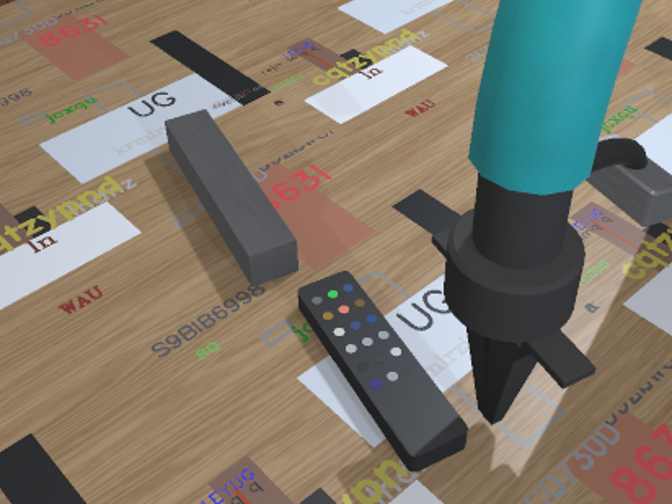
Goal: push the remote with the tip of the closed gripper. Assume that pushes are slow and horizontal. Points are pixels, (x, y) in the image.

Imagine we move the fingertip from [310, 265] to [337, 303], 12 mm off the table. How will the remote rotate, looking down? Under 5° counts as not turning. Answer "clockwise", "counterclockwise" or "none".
none

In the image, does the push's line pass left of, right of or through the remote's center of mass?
Through it

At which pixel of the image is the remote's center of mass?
[376, 362]

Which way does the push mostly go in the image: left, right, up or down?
down
